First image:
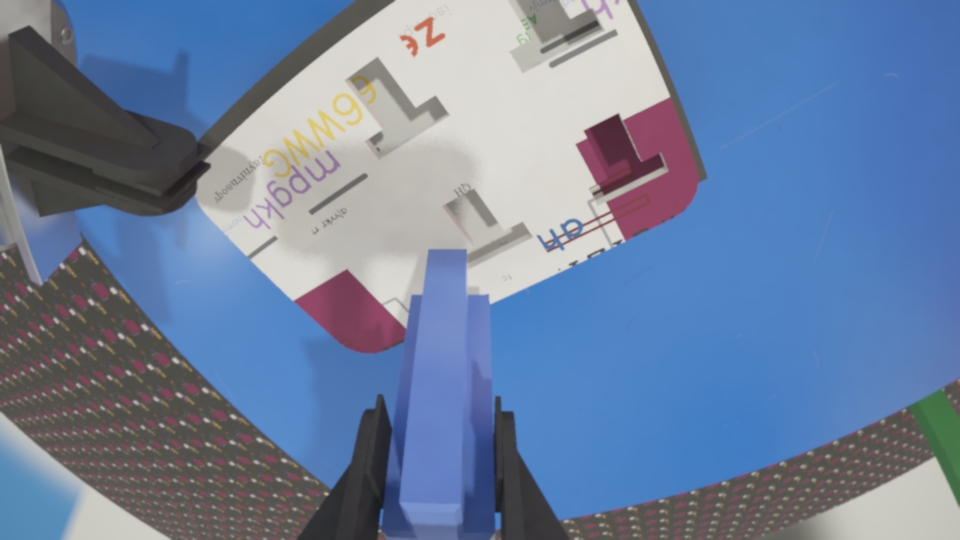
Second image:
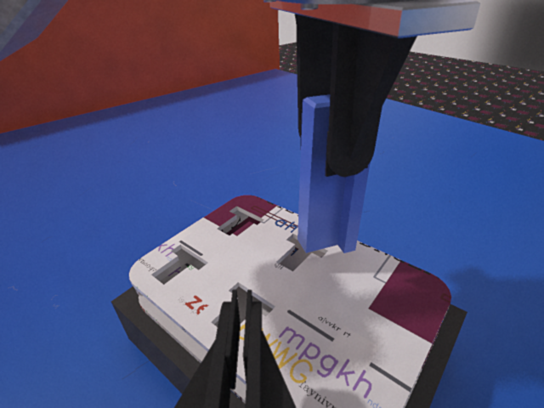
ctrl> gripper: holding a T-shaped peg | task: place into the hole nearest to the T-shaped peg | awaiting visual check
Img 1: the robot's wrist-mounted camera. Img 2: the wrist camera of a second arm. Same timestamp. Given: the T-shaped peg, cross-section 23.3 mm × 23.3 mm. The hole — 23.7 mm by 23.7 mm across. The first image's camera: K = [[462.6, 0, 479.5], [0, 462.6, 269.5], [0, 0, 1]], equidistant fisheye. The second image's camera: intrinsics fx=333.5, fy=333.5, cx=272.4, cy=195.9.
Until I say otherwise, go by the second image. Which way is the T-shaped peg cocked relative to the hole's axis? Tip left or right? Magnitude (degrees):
Left, 1.5 degrees

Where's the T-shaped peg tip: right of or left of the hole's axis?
Right

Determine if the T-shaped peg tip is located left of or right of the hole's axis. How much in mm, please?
Right, 12.8 mm

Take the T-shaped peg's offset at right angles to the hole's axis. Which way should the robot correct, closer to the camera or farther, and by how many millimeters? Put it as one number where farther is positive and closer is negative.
+3.6 mm

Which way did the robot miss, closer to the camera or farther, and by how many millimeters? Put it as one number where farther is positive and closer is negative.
-3.6 mm

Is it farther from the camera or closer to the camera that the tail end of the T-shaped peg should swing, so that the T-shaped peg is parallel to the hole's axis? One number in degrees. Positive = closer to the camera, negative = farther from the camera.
1.0

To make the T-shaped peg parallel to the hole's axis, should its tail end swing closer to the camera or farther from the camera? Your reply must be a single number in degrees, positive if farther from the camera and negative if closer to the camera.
-1.0

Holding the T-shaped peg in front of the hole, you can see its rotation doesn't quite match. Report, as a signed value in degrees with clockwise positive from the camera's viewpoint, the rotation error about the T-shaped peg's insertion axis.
+31.8 degrees

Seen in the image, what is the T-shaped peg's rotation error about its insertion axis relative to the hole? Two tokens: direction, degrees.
clockwise 31.8
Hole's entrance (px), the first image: [479, 226]
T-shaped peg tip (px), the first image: [449, 278]
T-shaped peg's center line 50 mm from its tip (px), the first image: [440, 429]
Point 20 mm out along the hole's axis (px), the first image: [479, 267]
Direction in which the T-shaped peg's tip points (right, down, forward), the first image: [0.00, -0.64, 0.77]
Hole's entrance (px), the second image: [297, 253]
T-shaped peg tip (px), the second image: [322, 242]
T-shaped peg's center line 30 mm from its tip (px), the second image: [327, 192]
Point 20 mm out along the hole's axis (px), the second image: [297, 224]
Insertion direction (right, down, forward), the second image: [0.04, 0.83, 0.56]
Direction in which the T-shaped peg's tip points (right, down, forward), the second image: [0.01, 0.83, 0.55]
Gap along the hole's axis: 12.0 mm
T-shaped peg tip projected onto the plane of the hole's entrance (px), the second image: [321, 259]
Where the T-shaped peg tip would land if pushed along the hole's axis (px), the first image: [451, 253]

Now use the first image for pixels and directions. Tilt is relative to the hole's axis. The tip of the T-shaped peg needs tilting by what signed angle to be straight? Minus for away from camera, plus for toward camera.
-1.8°

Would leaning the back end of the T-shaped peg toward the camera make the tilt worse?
No
